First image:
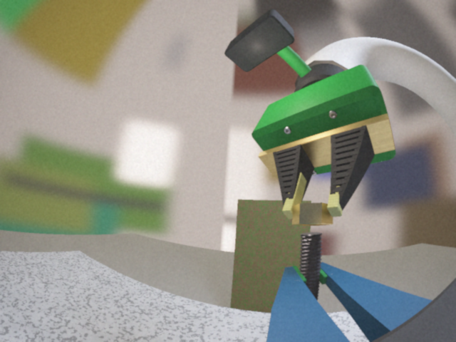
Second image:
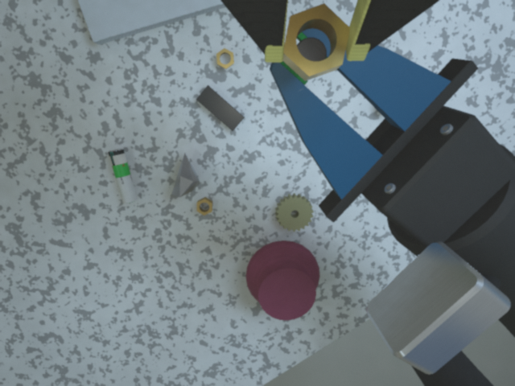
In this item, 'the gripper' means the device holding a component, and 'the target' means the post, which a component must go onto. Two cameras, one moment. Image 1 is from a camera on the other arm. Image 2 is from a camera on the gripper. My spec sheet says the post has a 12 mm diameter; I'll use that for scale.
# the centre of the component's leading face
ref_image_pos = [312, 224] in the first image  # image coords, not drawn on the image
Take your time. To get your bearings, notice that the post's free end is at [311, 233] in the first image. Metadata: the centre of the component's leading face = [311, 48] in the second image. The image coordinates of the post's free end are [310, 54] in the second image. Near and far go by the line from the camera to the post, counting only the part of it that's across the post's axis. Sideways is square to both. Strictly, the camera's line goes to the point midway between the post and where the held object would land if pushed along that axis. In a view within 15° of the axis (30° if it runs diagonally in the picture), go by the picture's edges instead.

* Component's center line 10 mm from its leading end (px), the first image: [312, 206]
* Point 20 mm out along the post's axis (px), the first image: [310, 195]
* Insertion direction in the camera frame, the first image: [-0.01, 0.97, -0.23]
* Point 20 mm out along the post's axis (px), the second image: [319, 48]
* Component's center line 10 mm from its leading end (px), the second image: [316, 40]
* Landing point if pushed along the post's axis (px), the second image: [310, 49]
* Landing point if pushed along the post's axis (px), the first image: [312, 233]

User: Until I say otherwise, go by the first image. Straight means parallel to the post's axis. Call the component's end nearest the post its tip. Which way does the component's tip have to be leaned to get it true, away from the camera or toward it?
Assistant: Away

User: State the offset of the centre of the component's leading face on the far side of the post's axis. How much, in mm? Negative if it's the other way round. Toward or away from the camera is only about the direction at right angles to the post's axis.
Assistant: 2
